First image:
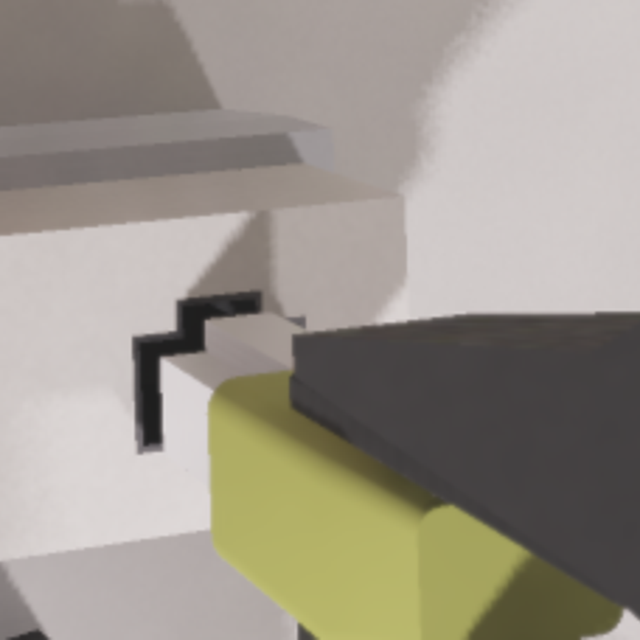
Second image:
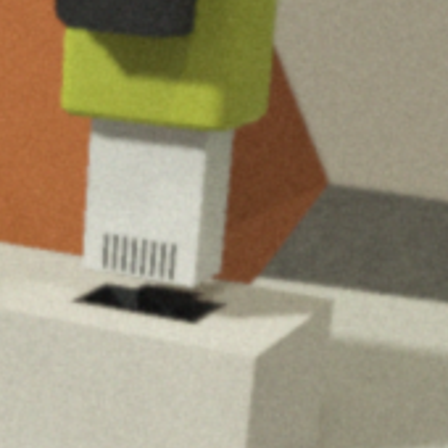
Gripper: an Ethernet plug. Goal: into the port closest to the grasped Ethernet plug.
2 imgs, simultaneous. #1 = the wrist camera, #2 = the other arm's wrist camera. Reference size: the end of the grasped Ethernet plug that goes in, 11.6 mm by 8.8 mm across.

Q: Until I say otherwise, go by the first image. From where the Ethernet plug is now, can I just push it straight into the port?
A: Yes. It's lined up and straight, so push it straight in.
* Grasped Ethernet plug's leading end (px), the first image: (239, 394)
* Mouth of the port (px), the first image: (221, 384)
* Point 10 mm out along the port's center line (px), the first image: (280, 420)
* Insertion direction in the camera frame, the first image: [-0.32, 0.01, 0.95]
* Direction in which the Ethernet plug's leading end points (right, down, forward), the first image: [-0.32, 0.01, 0.95]
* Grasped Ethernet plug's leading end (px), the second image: (151, 271)
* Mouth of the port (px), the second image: (148, 303)
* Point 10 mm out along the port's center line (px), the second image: (156, 202)
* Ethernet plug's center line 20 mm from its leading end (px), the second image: (167, 60)
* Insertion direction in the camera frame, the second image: [-0.02, 0.91, 0.42]
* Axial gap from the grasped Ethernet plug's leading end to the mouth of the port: 3.1 mm
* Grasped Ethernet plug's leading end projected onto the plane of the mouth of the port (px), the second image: (148, 303)
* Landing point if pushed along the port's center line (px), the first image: (222, 383)
